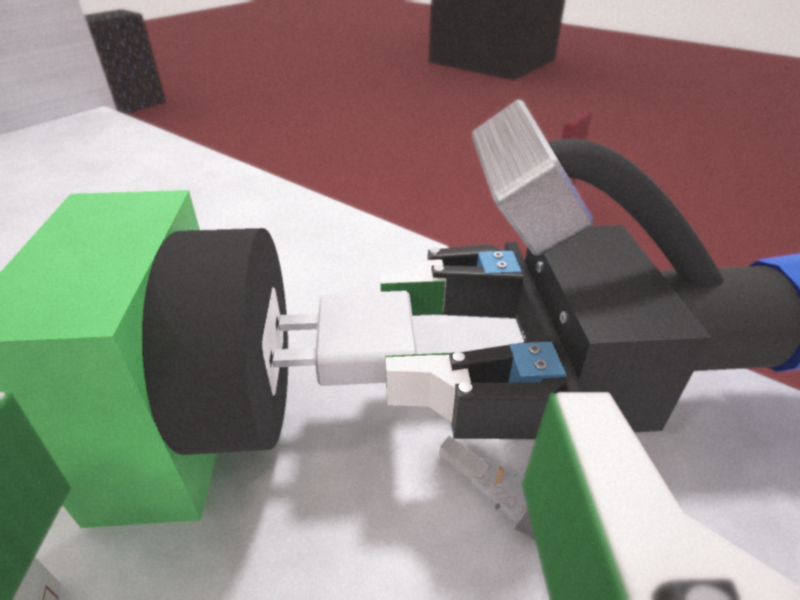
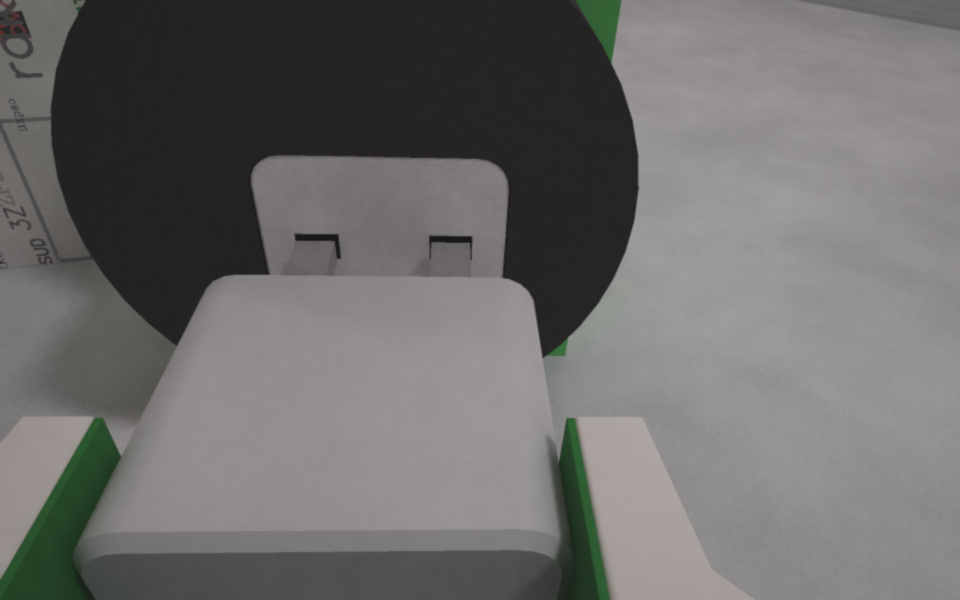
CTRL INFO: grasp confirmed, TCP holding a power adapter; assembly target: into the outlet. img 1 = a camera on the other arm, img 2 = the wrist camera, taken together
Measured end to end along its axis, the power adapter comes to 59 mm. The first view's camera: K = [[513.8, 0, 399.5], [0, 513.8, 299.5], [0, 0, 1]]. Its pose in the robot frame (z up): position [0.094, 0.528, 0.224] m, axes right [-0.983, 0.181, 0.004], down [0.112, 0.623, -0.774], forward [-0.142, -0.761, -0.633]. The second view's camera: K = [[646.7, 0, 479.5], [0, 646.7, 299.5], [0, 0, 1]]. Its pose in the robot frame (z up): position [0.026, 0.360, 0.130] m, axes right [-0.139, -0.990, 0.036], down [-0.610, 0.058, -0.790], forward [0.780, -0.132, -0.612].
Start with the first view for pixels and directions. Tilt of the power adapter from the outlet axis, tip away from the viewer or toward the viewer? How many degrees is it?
0°
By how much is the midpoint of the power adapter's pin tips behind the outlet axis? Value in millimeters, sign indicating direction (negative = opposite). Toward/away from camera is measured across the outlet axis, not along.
0
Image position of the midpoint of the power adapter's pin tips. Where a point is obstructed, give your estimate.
(276, 340)
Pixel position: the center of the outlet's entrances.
(274, 340)
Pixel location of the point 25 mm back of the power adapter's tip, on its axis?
(334, 337)
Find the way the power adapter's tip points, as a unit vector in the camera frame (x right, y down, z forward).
[-1.00, 0.04, -0.06]
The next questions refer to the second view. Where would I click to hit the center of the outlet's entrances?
(384, 247)
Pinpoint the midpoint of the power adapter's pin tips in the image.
(384, 250)
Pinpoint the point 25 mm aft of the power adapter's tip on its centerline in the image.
(368, 352)
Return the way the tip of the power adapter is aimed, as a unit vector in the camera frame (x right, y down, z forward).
[-0.03, -0.61, 0.79]
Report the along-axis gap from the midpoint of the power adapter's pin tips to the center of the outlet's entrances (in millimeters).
1
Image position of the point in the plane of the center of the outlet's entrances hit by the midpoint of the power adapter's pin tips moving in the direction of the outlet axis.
(384, 247)
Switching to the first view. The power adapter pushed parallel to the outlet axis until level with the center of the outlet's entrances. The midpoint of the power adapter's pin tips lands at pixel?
(274, 340)
